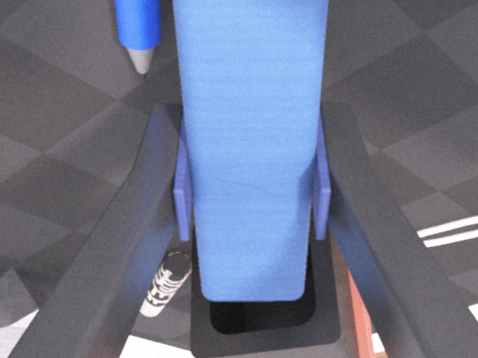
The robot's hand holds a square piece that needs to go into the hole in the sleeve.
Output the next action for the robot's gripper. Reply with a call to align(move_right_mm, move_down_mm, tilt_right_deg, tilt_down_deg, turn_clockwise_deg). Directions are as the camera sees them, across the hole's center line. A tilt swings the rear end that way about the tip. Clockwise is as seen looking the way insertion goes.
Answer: align(-0.5, 0.7, -15, 13, 0)

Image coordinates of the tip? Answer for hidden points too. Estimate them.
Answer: (252, 261)

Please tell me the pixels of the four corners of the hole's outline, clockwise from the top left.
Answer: (209, 237), (308, 221), (318, 323), (209, 337)

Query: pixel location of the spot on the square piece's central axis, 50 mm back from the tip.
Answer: (251, 115)

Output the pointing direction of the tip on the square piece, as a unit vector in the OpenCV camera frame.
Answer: [0.01, 0.74, 0.67]

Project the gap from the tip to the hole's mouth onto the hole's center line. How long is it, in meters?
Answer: 0.0097 m
